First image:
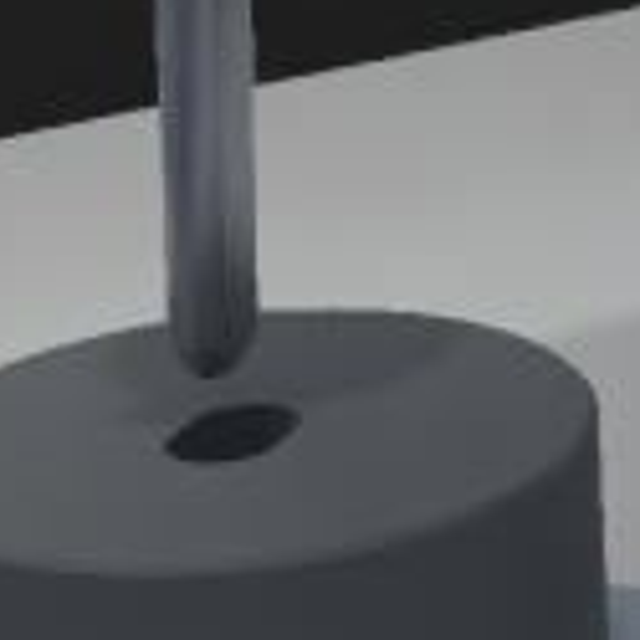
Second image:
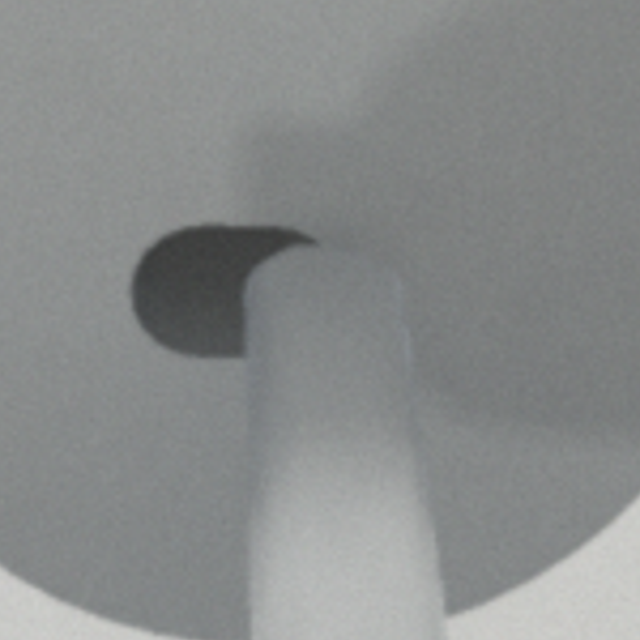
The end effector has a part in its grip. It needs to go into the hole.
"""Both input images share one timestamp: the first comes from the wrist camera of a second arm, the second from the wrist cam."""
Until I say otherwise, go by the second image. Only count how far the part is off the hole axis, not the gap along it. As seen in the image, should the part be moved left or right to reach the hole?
Left

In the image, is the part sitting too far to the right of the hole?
Yes

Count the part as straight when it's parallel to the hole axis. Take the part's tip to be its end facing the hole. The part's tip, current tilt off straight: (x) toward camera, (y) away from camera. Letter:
x

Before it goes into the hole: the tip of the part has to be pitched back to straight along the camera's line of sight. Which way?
Away from the lens

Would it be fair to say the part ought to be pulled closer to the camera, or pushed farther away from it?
pushed
